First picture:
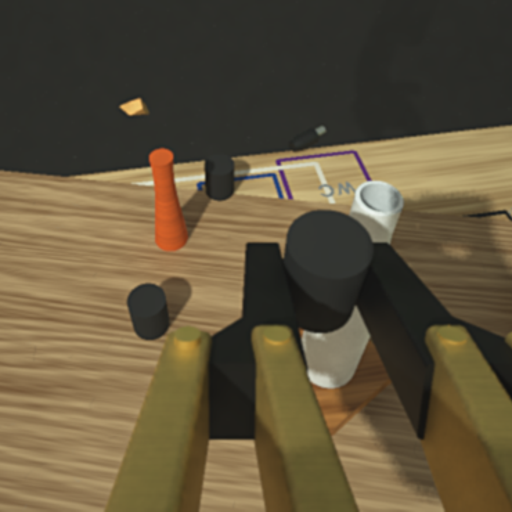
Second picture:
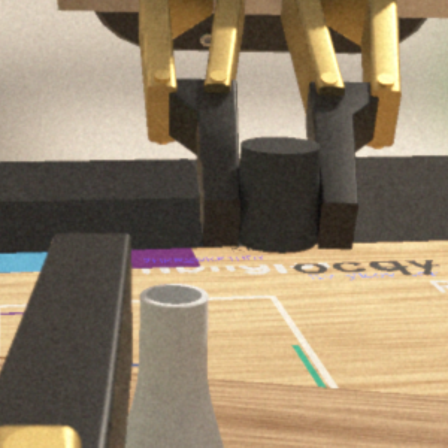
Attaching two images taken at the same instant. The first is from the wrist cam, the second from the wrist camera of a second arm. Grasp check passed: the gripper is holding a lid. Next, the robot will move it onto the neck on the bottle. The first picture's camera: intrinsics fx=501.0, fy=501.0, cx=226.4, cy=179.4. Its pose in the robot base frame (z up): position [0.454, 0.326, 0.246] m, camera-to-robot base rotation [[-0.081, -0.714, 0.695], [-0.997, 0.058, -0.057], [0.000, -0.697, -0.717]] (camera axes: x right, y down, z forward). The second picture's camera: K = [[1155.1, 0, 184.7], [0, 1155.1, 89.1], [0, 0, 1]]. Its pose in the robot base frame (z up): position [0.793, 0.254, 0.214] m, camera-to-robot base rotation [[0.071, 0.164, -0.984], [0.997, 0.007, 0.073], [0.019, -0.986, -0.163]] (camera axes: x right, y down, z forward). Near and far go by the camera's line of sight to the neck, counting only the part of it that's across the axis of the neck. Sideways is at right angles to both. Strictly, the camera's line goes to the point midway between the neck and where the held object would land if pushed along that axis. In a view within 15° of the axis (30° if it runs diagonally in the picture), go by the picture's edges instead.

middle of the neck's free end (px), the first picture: (379, 197)
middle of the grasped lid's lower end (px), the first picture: (315, 299)
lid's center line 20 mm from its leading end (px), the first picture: (326, 253)
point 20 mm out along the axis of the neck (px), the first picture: (394, 149)
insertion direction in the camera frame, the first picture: [0.00, 0.70, 0.72]
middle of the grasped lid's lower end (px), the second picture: (277, 241)
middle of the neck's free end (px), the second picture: (174, 294)
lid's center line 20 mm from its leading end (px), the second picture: (279, 162)
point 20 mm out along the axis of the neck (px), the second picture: (175, 204)
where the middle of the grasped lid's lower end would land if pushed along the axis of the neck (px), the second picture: (277, 246)
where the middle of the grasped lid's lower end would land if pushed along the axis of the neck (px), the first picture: (315, 301)
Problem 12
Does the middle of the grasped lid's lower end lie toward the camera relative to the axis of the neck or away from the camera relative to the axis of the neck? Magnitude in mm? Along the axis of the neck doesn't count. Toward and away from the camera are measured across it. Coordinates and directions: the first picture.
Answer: toward, 43.5 mm
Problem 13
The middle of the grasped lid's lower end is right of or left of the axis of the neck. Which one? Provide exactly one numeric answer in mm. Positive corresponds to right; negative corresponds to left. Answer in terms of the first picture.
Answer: -8.9
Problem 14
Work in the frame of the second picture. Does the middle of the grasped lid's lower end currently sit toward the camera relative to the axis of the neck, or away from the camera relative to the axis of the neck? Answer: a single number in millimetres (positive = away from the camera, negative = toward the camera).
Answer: 37.7
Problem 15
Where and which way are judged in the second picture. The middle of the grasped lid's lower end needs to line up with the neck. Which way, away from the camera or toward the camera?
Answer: toward
